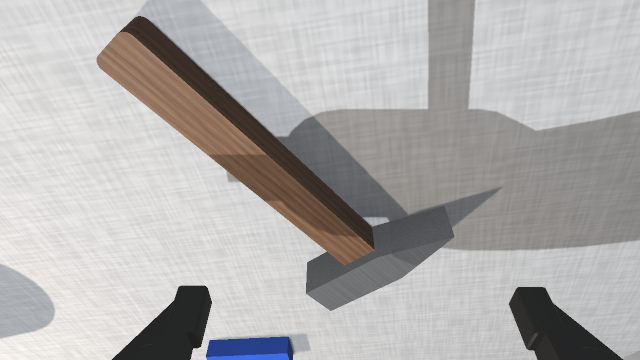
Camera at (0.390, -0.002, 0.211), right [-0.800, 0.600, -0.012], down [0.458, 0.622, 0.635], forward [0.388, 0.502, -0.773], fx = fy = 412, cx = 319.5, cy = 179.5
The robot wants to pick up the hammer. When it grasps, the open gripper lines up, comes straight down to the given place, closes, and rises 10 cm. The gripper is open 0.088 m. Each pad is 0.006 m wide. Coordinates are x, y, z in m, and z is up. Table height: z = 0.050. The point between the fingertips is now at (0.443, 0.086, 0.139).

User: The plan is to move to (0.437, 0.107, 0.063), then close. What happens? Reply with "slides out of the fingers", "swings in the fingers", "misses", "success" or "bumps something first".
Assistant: bumps something first

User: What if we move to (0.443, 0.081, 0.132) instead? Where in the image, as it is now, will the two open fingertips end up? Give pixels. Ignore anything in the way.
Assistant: (202, 266) and (497, 267)

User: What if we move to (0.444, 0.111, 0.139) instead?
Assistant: (261, 331) and (534, 333)
